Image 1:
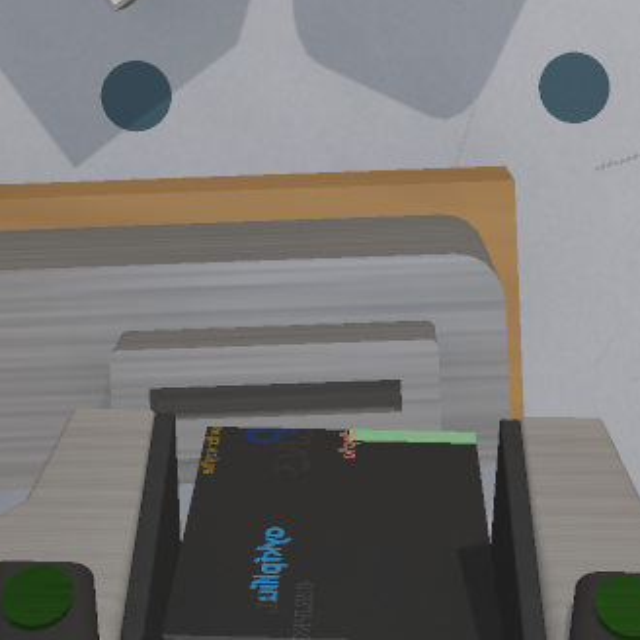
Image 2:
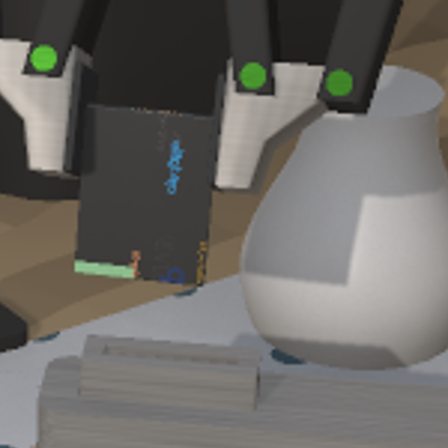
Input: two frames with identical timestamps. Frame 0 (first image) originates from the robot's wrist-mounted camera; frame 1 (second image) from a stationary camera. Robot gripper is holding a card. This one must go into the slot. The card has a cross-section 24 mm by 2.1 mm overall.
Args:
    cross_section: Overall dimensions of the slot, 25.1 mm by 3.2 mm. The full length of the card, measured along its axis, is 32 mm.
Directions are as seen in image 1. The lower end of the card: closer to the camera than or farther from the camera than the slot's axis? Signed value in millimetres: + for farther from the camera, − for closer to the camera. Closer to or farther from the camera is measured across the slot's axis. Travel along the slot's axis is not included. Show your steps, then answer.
Image 1: leading end at (340,439), slot at (275,400)
Image 2: leading end at (138,278), slot at (171,354)
Let g be the gap along the axis, d the offset away from image 1's camera, and s the offset to the right in image 1
s ≈ 6.5 mm
In image 1 it looks 2.5 mm out along the axis: 0.28 g + 0.96 d - 0.07 s = 2.5
In image 2 it looks 13.9 mm out along the axis: 0.88 g + 0.46 d + 0.09 s = 13.9
Solving: g = 16.0 mm, d = -1.6 mm
=> -1.6
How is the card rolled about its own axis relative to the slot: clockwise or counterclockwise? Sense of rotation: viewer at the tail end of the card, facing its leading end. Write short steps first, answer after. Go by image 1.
Across its leading end, its midline runs from (207,436) to (474,442)
Matched to the slot, that would run from (207,443) to (474,435)
So it's rolled about 3° clockwise
=> Clockwise
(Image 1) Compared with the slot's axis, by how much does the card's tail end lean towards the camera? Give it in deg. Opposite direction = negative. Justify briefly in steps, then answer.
If it were straight, the card would be seen about 18° from end-on
It's seen about 27° from end-on
Its tail end leans 27 - 18 = 9° farther from the camera, so its leading end points closer to the camera
=> -9
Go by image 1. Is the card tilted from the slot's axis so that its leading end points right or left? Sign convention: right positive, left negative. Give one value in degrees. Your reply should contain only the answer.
0
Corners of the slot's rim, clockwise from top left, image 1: (149,388), (400,379), (402,412), (150,421)
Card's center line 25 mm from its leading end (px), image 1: (334,597)
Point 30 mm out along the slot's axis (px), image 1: (258,509)
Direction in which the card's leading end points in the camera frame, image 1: [0.02, -0.15, 0.99]
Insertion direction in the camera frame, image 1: [0.01, 0.00, 1.00]
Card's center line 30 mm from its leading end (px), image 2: (151,121)
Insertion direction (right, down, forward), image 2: [0.02, 0.88, 0.47]
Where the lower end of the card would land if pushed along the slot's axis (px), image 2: (135,354)
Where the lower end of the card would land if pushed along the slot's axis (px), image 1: (341,388)
